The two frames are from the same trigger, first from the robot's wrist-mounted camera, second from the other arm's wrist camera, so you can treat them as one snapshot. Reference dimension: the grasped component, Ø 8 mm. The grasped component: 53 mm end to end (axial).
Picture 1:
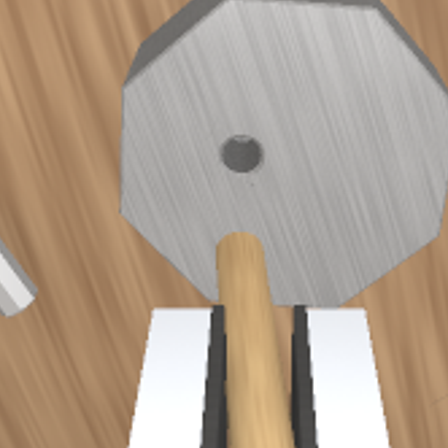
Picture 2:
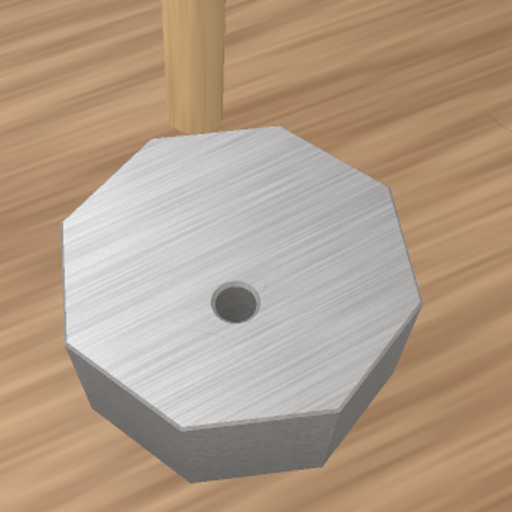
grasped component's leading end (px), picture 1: (239, 252)
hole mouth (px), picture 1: (241, 156)
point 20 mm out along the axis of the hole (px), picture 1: (239, 196)
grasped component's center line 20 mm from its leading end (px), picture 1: (247, 324)
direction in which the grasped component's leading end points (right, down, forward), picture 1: [-0.08, -0.43, 0.90]
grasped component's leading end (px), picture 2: (195, 114)
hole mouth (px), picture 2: (235, 302)
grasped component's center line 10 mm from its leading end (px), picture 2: (194, 54)
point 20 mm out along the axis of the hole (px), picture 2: (235, 245)
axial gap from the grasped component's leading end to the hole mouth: 53.0 mm
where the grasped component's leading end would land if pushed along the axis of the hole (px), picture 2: (207, 304)
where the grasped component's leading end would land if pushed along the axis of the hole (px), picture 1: (244, 131)

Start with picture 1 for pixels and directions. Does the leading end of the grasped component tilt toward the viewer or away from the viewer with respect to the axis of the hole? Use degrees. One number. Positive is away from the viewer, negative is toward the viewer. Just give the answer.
-3

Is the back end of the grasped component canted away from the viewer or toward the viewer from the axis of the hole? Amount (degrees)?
3° away

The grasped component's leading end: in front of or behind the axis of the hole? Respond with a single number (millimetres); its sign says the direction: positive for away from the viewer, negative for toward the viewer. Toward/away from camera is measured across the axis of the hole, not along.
-5.9

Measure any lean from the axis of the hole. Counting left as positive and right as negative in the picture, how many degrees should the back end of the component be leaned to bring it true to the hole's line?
5°

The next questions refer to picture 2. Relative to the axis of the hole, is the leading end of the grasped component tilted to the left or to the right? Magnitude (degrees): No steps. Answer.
2° left
